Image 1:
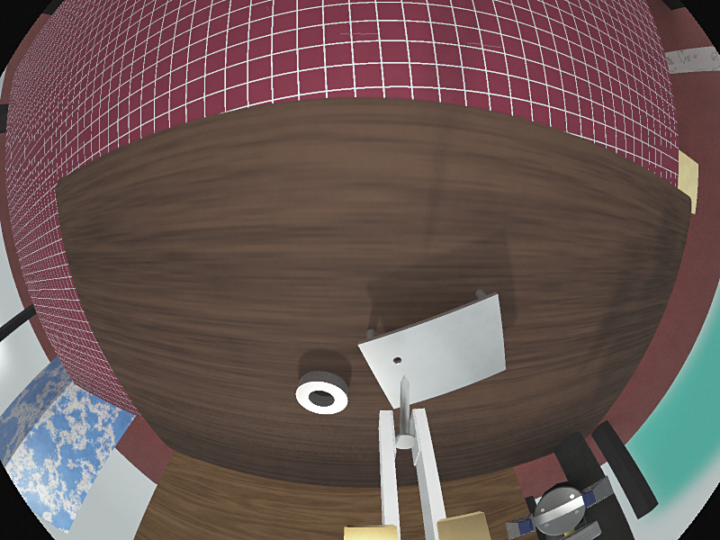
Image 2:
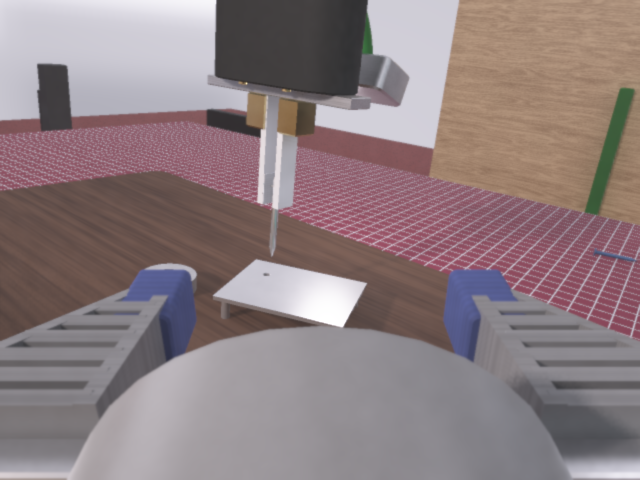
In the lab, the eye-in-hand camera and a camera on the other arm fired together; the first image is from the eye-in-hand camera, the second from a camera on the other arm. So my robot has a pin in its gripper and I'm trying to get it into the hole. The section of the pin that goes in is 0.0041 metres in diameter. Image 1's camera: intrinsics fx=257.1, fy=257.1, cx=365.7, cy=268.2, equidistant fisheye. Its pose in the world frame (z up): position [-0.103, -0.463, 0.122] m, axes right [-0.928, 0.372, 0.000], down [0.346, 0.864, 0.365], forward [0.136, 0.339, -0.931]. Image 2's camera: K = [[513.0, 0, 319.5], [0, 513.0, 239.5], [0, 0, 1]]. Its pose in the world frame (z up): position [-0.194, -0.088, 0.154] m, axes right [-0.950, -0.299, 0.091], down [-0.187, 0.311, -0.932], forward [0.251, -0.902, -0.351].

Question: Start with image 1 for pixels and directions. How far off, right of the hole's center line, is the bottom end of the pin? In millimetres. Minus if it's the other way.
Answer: 2.5

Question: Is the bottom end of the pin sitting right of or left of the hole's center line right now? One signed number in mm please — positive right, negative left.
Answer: 2.5

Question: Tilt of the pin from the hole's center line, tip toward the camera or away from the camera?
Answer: away

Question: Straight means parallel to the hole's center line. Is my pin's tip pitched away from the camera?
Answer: Yes.

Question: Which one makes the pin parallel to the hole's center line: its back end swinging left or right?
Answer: right

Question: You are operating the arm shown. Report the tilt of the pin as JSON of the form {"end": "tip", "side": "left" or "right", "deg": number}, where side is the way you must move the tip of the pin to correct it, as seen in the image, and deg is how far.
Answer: {"end": "tip", "side": "left", "deg": 5}
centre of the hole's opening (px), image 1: (397,360)
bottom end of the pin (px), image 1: (404,375)
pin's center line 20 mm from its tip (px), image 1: (404,400)
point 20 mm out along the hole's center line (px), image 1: (401,387)
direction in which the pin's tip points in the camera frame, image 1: [0.12, -0.21, 0.97]
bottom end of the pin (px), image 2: (271,256)
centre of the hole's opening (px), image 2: (266,274)
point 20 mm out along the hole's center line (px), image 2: (268,245)
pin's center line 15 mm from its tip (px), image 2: (273,232)
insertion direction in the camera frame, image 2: [-0.09, 0.93, 0.35]
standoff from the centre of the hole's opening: 13.0 mm
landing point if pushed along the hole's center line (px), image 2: (270,275)
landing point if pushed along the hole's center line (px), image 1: (401,358)
